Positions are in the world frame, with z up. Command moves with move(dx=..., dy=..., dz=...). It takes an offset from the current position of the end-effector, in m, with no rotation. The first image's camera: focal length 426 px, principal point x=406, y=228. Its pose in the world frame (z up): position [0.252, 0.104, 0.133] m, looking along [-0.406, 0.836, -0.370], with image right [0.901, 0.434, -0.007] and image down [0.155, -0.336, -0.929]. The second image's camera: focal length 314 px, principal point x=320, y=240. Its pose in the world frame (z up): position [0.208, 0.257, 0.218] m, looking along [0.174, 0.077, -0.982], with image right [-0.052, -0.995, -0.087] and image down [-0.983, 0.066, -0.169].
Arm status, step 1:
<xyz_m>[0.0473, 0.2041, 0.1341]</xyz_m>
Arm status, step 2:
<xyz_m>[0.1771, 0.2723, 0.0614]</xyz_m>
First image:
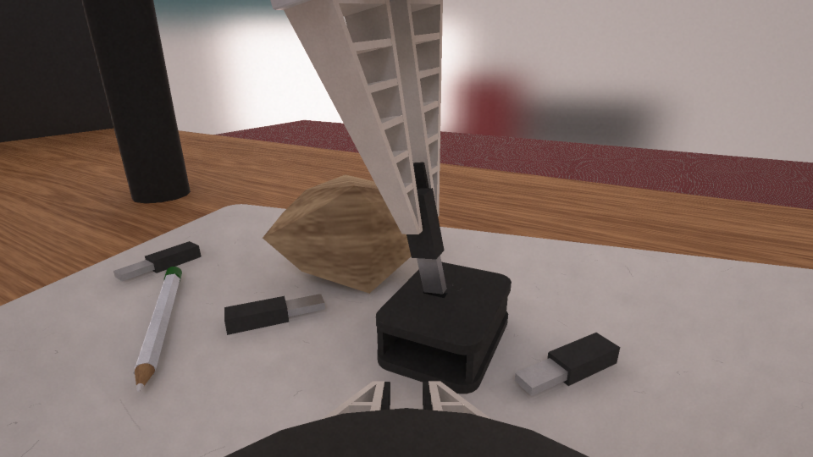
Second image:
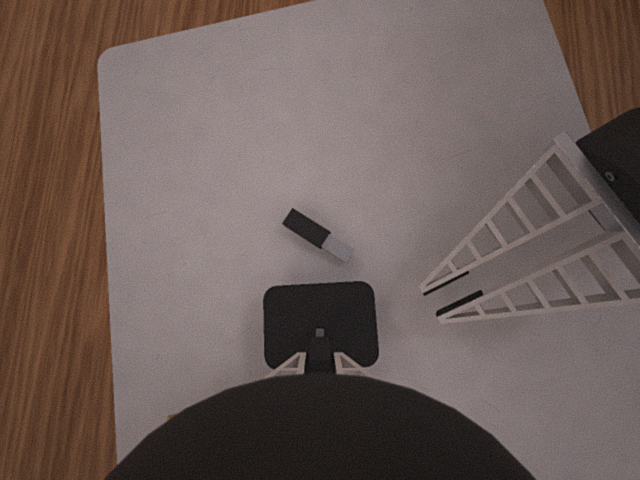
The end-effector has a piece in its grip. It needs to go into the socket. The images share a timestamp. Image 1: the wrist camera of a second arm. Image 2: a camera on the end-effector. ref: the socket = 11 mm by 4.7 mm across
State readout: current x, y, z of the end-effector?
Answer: [0.1771, 0.2723, 0.0614]
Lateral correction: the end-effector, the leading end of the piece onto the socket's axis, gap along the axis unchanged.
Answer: move(dx=0.0000, dy=-0.0001, dz=0.0000)
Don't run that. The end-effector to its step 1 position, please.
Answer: move(dx=-0.1298, dy=-0.0682, dz=0.0727)
